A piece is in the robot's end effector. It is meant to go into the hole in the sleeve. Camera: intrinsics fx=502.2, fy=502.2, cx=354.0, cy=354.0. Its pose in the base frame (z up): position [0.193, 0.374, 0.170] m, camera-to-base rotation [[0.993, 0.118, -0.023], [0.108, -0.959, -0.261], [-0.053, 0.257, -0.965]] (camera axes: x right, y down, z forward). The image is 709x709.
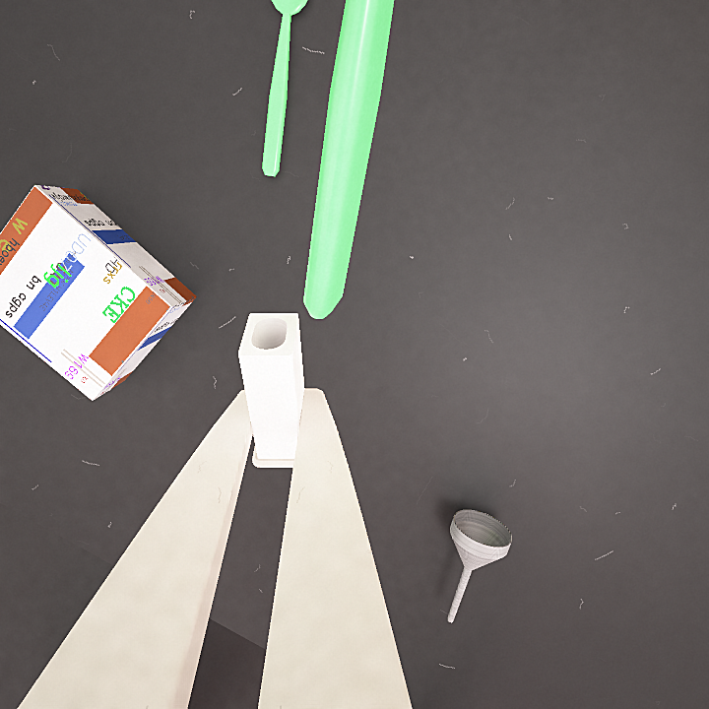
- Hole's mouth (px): [269, 333]
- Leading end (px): [321, 311]
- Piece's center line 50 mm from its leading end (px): [358, 75]
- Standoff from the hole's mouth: 5.7 mm
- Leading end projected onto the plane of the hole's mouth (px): [322, 330]
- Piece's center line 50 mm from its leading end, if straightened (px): [309, 67]
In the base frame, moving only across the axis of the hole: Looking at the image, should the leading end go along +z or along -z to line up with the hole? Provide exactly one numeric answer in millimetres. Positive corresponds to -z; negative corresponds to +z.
-1.5
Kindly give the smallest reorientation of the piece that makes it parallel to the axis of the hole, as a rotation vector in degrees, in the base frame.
[-2, -4, 9]
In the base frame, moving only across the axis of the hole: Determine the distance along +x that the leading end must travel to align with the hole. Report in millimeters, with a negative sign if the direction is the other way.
-12.3
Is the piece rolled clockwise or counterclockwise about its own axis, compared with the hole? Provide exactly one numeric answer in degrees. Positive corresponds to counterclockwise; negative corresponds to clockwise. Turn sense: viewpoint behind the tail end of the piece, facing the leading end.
-29
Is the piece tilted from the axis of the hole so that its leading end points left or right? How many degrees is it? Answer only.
Left, 9°
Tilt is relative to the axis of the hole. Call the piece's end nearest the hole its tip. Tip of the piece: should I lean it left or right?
Right.
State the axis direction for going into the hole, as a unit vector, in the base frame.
[0.08, -0.91, -0.40]
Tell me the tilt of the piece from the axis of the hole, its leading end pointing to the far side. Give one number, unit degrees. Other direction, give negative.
5
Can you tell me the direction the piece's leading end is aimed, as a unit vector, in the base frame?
[-0.10, -0.89, -0.44]
